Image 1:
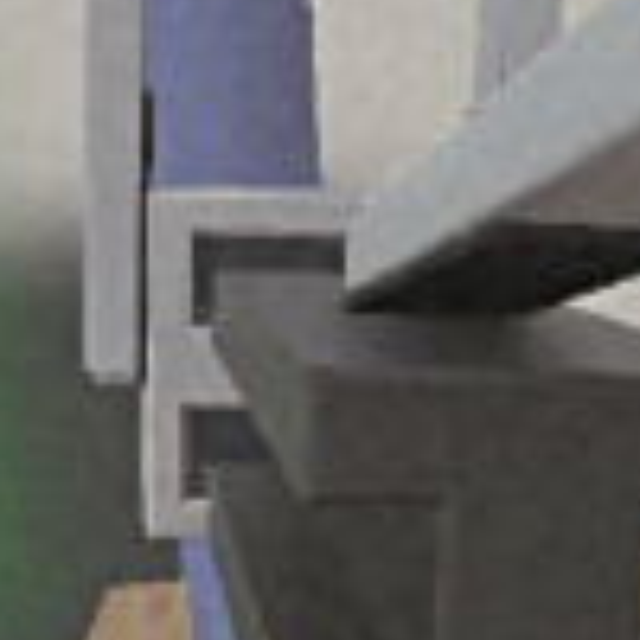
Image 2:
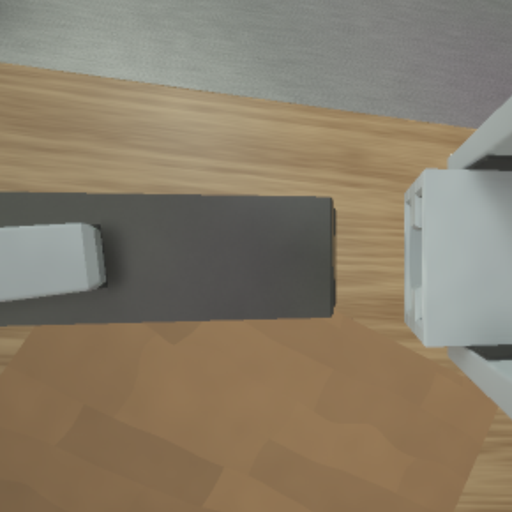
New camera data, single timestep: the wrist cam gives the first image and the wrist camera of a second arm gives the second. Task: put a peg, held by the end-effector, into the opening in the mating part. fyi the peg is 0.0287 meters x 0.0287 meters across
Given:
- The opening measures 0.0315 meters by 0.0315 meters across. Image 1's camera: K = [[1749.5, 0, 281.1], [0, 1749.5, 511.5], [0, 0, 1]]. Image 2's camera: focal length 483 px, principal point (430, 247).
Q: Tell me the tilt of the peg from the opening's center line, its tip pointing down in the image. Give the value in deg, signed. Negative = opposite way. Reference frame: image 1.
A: 0

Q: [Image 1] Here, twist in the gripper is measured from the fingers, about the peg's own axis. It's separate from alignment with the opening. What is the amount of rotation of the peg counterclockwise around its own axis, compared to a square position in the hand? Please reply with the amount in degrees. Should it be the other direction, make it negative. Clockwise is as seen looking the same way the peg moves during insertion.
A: 0

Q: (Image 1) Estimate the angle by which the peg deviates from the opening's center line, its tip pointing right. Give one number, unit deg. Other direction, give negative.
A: 0

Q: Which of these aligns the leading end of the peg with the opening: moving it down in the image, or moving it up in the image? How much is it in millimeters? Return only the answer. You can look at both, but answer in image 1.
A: Up, 1.2 mm
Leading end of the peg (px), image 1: (342, 407)
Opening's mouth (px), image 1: (322, 372)
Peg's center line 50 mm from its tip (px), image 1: (426, 494)
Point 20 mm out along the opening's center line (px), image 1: (344, 395)
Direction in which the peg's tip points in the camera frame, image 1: [-0.10, -0.20, 0.98]
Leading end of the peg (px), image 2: (334, 257)
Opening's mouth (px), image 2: (412, 257)
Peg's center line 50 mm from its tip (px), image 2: (129, 258)
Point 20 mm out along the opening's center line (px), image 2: (337, 257)
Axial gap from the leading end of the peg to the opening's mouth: 20.8 mm
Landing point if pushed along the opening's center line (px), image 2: (412, 256)
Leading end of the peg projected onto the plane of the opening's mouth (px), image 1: (320, 382)

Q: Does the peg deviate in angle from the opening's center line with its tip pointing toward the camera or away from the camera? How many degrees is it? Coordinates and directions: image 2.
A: 0°
